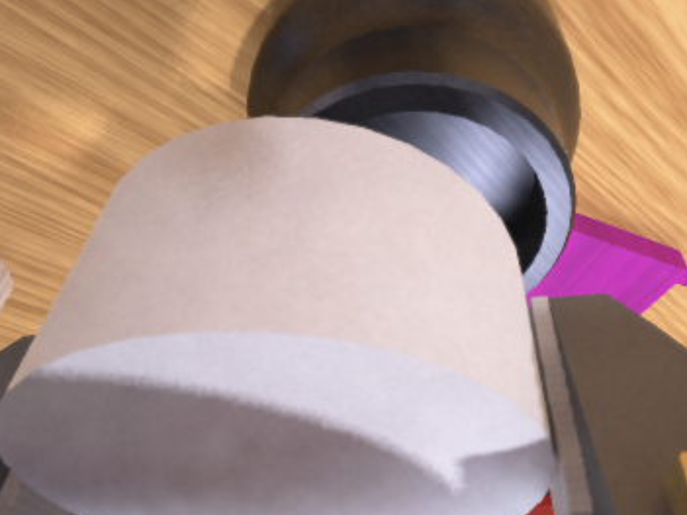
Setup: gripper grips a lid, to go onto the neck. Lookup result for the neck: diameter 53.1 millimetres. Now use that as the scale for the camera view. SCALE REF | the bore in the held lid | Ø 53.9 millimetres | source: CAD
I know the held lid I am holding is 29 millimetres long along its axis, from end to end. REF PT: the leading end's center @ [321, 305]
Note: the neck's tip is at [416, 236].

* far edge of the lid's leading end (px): [326, 407]
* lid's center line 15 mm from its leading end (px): [310, 391]
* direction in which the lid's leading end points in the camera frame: [-0.02, -0.80, 0.60]
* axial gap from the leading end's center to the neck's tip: 16.3 mm
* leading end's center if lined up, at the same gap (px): [417, 309]
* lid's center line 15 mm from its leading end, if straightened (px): [310, 391]
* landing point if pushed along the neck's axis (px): [330, 232]

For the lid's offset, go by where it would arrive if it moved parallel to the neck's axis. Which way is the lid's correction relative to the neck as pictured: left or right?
Right

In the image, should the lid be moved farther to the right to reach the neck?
Yes
